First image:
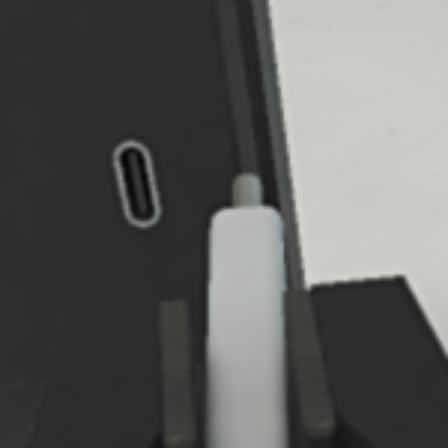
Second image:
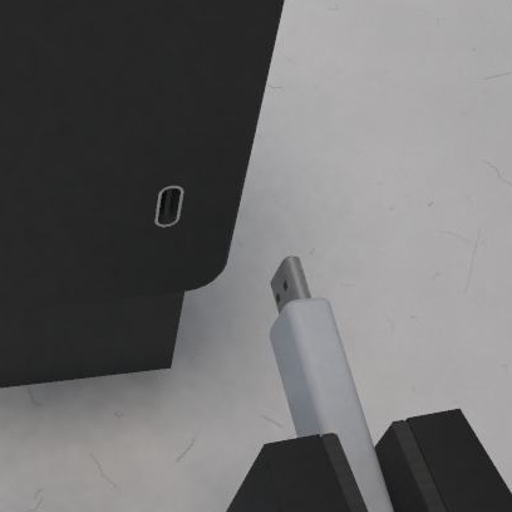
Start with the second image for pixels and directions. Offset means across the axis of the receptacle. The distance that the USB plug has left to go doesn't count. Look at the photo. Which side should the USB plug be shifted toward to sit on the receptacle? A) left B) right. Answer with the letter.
A
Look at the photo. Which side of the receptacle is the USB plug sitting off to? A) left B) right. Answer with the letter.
B
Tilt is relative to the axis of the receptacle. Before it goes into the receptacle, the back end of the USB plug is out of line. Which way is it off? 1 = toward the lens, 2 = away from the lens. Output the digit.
2
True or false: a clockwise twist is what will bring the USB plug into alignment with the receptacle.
False
